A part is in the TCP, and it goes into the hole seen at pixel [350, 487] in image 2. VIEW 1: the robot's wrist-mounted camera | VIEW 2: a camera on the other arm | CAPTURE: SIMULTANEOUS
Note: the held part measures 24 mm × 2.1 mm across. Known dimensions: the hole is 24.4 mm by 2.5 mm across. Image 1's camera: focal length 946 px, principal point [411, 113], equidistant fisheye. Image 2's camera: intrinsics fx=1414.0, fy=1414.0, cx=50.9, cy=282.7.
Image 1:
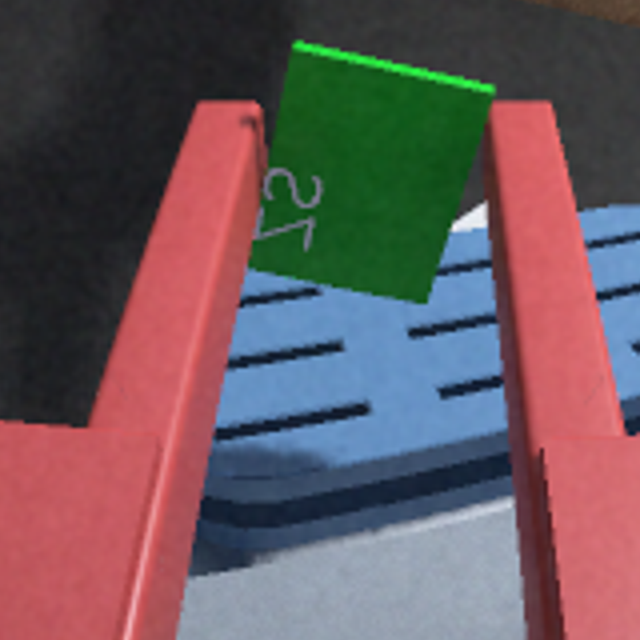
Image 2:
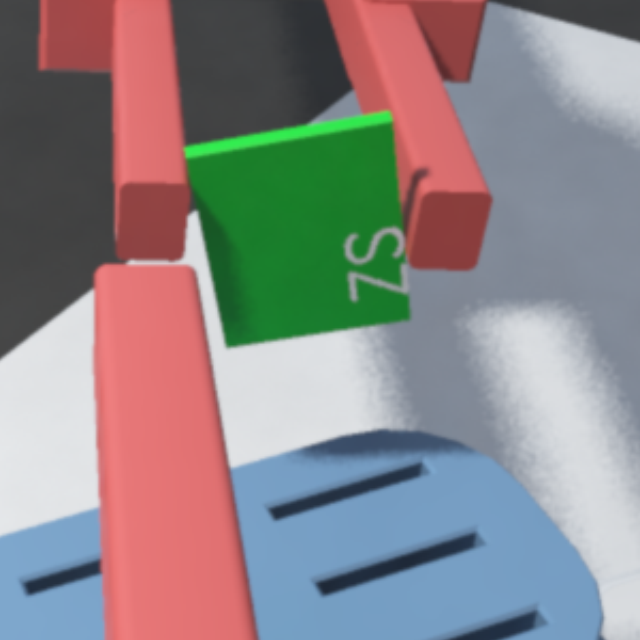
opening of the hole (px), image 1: [291, 420]
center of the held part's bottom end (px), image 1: [337, 284]
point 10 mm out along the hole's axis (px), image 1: [291, 374]
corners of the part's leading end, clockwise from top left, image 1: [249, 260], [425, 296], [425, 306], [247, 270]
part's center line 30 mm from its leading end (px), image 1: [390, 81]
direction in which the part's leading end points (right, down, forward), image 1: [-0.24, 0.87, 0.43]
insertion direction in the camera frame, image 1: [-0.09, 0.87, 0.49]
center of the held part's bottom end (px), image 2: [316, 330]
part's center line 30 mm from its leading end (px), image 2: [289, 147]
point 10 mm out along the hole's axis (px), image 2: [355, 436]
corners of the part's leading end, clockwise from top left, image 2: [224, 339], [408, 310], [411, 321], [226, 350]
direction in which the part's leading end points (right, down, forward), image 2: [0.23, 0.74, 0.64]
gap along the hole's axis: 29 mm
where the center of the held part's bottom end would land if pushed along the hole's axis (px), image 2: [307, 485]
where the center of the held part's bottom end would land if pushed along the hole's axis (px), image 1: [330, 427]

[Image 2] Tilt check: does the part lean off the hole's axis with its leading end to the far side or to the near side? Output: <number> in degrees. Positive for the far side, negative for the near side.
5

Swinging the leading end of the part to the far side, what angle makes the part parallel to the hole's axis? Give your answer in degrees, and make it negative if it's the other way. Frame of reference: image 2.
-5

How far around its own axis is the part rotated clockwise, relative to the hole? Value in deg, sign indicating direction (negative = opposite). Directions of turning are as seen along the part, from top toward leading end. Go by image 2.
20

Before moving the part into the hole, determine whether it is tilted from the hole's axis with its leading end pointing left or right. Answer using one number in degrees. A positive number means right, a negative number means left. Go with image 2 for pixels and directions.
8

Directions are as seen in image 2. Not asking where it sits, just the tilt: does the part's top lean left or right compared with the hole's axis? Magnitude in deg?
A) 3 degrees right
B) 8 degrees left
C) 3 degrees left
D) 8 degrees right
B

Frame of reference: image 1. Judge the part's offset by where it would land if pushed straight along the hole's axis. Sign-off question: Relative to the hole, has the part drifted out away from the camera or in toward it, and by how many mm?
In toward the camera, 1 mm

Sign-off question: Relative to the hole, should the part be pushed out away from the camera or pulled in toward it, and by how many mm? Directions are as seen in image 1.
Out away from the camera, 1 mm

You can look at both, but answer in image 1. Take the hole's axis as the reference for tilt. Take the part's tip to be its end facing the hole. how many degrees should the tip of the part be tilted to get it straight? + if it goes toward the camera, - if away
-3°

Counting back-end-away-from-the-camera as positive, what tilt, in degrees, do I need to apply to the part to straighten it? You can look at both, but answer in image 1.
-3 degrees
